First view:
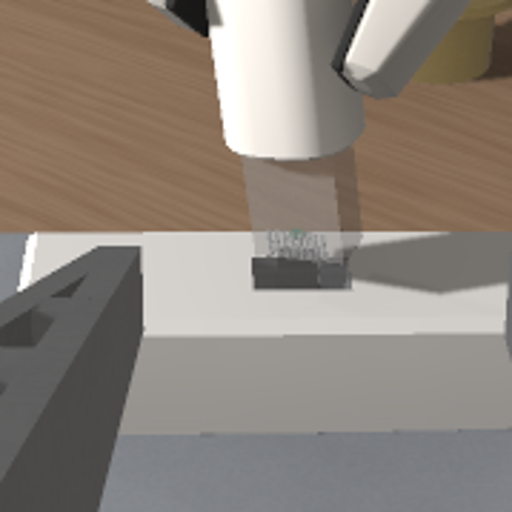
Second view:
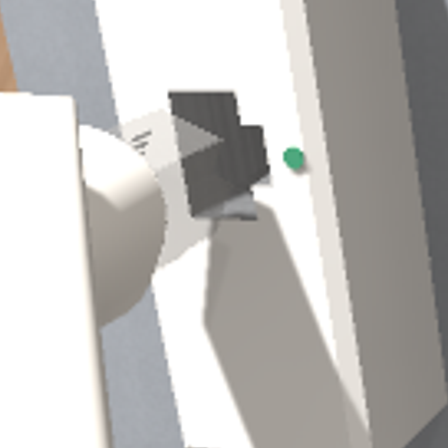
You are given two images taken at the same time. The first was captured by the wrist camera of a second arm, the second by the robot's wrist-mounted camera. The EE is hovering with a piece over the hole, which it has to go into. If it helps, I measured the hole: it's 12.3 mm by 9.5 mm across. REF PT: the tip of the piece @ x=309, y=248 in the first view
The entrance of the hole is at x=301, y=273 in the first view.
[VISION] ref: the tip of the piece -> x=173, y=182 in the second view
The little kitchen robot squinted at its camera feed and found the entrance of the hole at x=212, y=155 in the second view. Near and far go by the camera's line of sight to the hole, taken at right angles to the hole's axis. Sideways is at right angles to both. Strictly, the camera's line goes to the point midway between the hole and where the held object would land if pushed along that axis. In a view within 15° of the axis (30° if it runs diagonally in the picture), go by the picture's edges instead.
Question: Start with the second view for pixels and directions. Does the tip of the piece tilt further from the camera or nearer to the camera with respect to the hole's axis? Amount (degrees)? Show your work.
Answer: Tip at x=173, y=182
10 mm back along its center line: x=118, y=208
If it were straight, that would be at x=110, y=224
The difference has a component of 13.7 px nearer to the camera
At about 8.76 px/mm, that's 13.7 / 8.76 = 1.6 mm
Its back end leans asin(1.6 / 10) = 9° that way, so its tip points further from the camera
So: further, 9°
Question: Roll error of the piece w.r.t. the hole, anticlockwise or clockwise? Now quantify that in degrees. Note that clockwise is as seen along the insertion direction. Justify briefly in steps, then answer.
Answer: Across its tip, its midline runs from x=132, y=161 to x=214, y=203
Matched to the hole, that would run from x=130, y=182 to x=217, y=181
So it's rolled about 26° clockwise
So: clockwise, 26°
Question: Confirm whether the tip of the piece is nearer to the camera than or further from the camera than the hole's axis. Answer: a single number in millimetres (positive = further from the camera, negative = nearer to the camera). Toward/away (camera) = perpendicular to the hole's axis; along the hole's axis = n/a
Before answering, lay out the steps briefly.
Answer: The second view: tip at x=173, y=182, hole at x=212, y=155
The first view: tip at x=309, y=248, hole at x=301, y=273
Let g be the gap along the axis, d the offset away from the second view's camera, and s the offset downward in the second view
s ≈ 0.0 mm
In the second view it looks 4.2 mm out along the axis: 0.62 g + 0.78 d = 4.2
In the first view it looks 3.1 mm out along the axis: 0.82 g - 0.48 d + 0.32 s = 3.1
Solving: g = 4.7 mm, d = 1.6 mm
So: 1.6
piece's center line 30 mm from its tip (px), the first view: x=281, y=16
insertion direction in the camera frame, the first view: [-0.04, 0.83, 0.56]
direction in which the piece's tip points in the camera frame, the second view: [0.49, -0.35, 0.80]
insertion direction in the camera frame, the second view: [0.55, -0.47, 0.69]
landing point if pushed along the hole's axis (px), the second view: x=201, y=163
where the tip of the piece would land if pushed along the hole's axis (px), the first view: x=307, y=279
